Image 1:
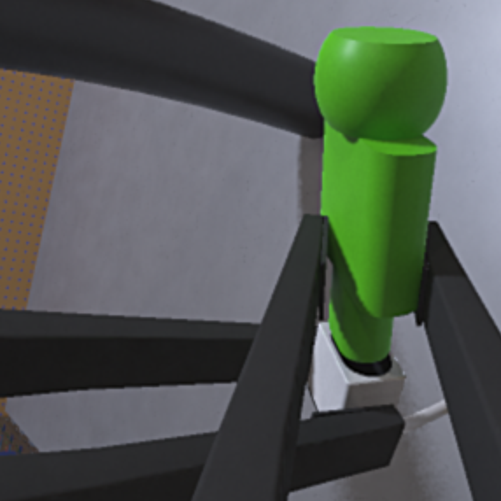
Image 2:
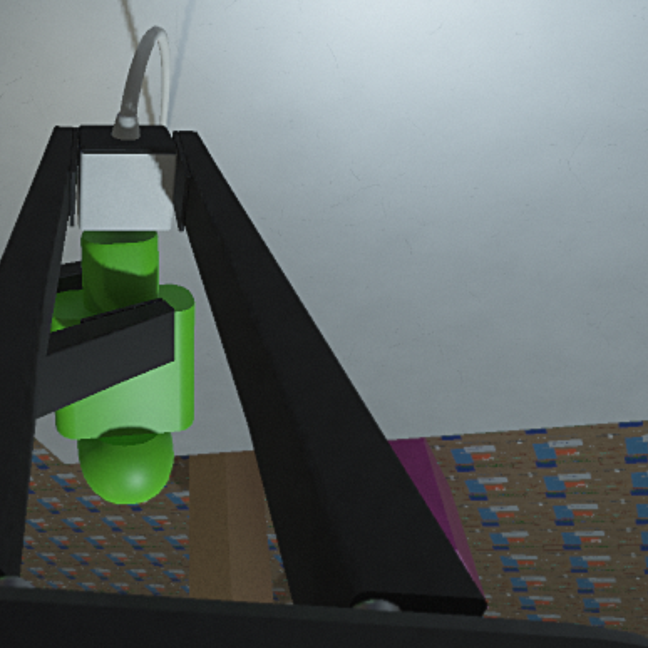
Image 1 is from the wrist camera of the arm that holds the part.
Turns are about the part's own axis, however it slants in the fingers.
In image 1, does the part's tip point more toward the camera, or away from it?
away

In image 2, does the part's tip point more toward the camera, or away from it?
toward

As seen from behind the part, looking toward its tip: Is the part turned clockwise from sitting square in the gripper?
no

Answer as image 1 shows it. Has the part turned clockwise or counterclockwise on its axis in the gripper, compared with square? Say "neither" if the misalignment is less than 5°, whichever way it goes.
counterclockwise
